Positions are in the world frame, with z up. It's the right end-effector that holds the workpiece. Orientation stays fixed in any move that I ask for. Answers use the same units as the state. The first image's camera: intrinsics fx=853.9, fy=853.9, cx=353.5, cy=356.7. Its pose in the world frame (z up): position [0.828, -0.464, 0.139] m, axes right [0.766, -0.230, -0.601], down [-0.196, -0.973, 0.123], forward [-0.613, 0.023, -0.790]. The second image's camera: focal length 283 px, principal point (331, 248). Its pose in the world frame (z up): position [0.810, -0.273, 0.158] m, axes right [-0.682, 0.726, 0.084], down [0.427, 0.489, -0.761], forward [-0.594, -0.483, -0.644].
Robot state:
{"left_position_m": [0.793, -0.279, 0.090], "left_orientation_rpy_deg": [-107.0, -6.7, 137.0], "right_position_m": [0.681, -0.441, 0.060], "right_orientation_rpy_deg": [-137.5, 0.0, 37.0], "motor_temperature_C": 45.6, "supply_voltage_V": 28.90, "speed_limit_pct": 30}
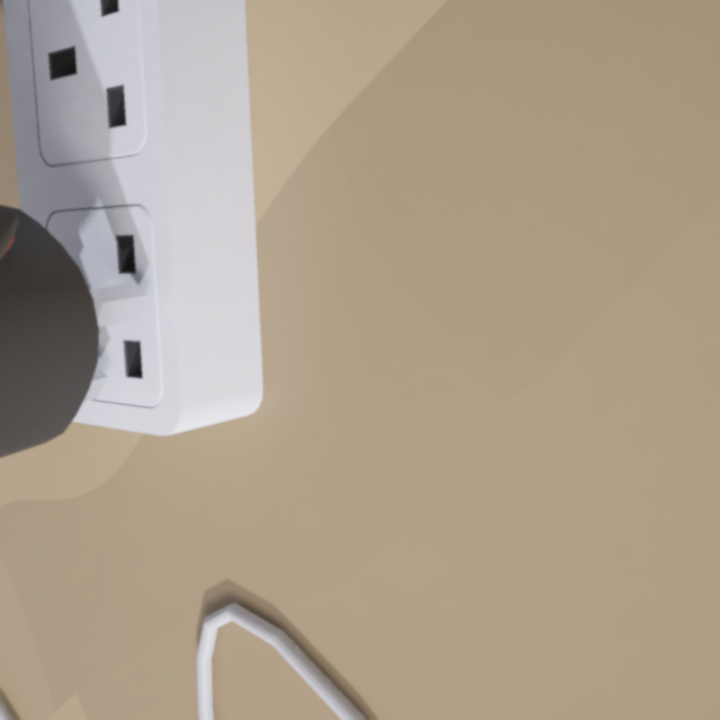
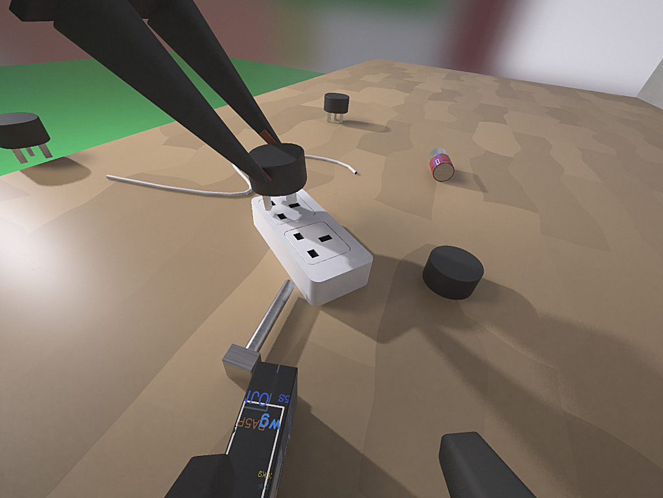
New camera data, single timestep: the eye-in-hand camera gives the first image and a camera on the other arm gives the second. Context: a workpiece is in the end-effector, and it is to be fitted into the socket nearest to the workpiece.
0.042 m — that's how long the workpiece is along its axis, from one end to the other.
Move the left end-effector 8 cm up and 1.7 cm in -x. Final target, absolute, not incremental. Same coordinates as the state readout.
[0.776, -0.279, 0.170]
